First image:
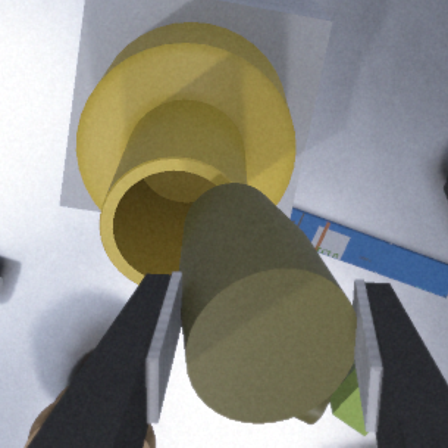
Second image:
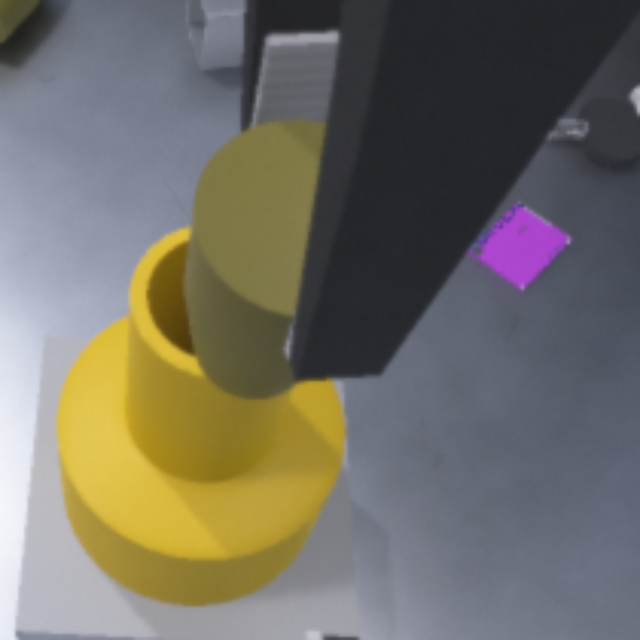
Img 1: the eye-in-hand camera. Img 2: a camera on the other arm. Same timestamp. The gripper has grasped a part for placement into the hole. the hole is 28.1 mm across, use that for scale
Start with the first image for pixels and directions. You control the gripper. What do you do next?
Tilt the part's tail end 9 degrees left, pivoting on its tip. Move the part 12.4 mm left and 3.4 mm to the far side. Then guide it straight in.
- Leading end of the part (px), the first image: (230, 226)
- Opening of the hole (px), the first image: (175, 228)
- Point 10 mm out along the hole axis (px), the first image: (171, 249)
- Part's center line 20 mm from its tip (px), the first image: (246, 271)
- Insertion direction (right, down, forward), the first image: [-0.07, -0.27, 0.96]
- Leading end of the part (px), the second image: (252, 342)
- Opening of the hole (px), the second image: (223, 296)
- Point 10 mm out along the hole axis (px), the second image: (229, 264)
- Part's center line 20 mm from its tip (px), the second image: (272, 294)
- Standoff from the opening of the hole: 4.4 mm
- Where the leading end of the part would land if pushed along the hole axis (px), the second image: (249, 355)
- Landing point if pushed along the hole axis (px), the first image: (230, 217)
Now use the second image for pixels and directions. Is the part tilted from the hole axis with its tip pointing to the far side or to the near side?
Far side
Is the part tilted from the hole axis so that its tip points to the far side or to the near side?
Far side
